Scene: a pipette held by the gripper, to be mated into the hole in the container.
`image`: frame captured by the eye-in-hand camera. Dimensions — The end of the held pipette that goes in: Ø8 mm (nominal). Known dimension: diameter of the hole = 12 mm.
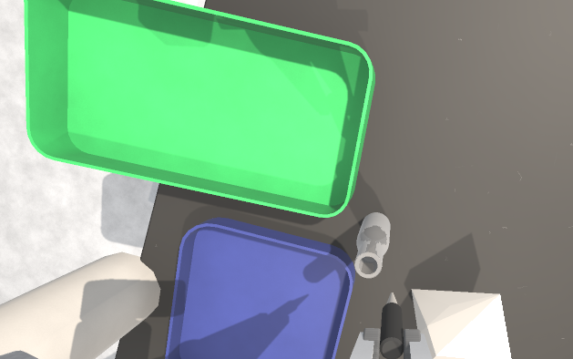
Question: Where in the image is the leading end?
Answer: (392, 293)

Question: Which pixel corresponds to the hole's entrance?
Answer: (368, 265)

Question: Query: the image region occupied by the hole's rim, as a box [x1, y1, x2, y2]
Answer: [358, 256, 377, 274]

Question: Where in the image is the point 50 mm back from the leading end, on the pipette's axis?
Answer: (391, 329)

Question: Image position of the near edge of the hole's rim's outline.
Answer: (369, 256)

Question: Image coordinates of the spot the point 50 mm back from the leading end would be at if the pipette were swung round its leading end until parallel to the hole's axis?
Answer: (390, 334)

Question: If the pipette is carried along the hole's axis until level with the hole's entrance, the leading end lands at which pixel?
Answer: (392, 270)

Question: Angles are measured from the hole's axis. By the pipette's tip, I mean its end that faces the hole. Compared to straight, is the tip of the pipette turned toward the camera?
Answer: No

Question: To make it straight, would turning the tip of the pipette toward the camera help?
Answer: Yes

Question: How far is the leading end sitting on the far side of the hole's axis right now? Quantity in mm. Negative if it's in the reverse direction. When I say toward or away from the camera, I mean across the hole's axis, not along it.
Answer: 1.6

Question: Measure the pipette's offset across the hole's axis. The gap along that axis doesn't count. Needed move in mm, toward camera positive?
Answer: 1.6 mm

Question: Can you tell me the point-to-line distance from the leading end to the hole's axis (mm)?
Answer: 16.0 mm
